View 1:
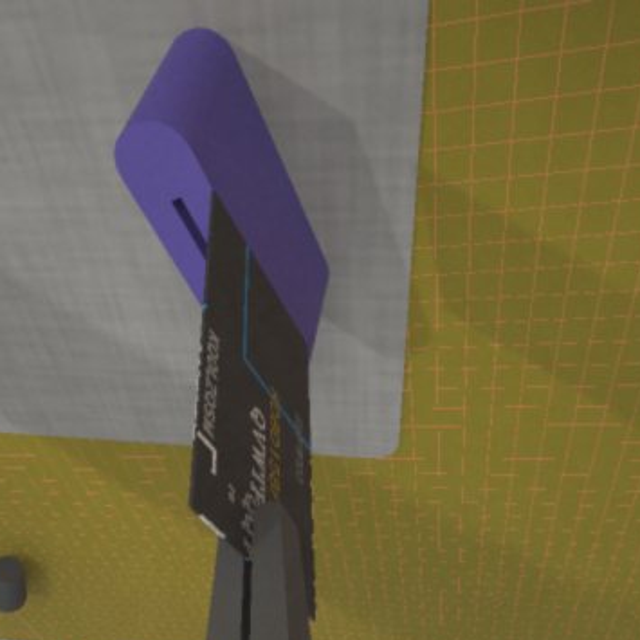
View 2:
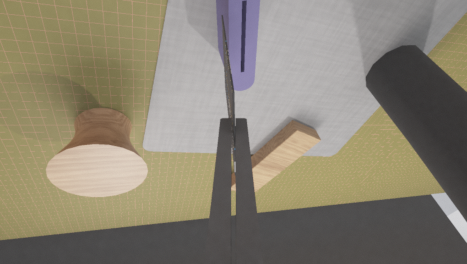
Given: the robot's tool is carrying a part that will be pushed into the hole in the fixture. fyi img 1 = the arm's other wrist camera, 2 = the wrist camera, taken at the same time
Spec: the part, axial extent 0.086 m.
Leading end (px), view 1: x=265, y=276
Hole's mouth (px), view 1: x=228, y=289
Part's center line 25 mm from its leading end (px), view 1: x=264, y=347
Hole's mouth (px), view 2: x=243, y=40
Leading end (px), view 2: x=224, y=54
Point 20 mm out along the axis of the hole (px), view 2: x=250, y=56
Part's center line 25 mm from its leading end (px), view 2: x=226, y=72
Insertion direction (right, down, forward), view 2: [-0.22, -0.75, 0.63]
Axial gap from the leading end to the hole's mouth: 6.9 mm
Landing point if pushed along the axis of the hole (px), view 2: x=222, y=48
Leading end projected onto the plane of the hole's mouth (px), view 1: x=269, y=260

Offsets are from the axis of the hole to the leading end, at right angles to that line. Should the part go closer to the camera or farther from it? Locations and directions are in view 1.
Farther

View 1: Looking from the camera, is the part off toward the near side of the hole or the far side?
Near side

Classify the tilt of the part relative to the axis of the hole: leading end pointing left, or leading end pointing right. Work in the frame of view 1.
Left

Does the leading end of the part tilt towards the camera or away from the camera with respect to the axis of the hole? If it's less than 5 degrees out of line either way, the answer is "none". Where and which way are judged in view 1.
none

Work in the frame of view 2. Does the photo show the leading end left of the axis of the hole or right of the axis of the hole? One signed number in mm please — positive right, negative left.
-16.1

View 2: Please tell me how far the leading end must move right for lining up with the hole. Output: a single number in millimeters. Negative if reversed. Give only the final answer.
16.1

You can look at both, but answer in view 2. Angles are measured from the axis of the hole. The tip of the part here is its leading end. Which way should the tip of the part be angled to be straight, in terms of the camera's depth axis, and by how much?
Toward the camera, 9.7°

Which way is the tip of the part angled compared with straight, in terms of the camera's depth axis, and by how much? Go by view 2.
Away from the camera, 9.7°
